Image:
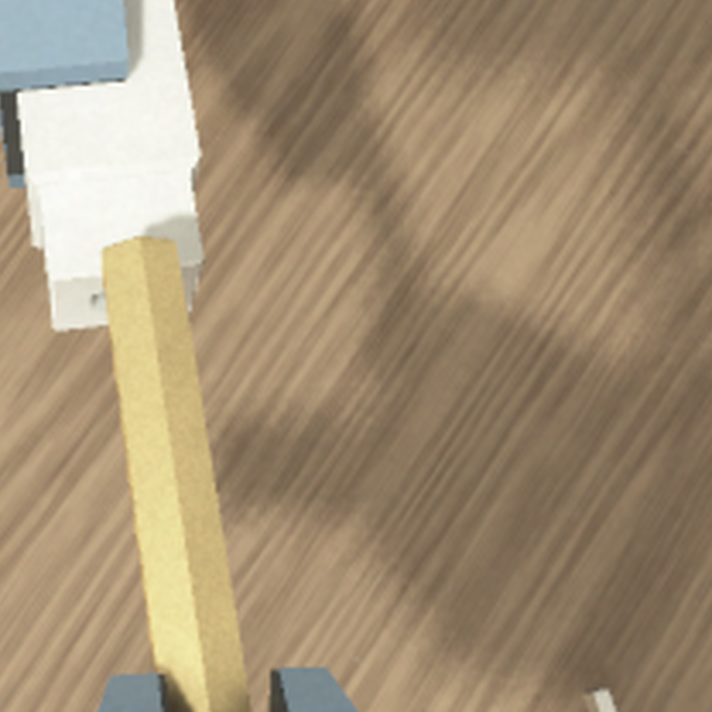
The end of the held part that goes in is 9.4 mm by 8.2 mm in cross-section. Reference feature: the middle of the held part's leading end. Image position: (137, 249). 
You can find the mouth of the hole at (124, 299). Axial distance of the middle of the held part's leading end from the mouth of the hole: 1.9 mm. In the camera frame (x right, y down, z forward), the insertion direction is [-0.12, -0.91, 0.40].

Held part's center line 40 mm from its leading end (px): (193, 632)
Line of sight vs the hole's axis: 71 degrees
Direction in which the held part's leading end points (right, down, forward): [-0.12, -0.91, 0.40]
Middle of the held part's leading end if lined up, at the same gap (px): (126, 313)
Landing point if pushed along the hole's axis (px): (135, 233)
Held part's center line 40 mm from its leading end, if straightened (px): (193, 632)
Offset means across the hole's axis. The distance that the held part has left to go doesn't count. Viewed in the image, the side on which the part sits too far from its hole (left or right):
Right
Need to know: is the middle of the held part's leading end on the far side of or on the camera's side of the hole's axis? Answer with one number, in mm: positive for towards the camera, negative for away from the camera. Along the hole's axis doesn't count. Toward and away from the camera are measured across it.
+21.1
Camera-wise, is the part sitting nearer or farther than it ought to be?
nearer
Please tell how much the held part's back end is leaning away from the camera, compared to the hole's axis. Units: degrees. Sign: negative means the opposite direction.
0
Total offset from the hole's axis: 21.3 mm
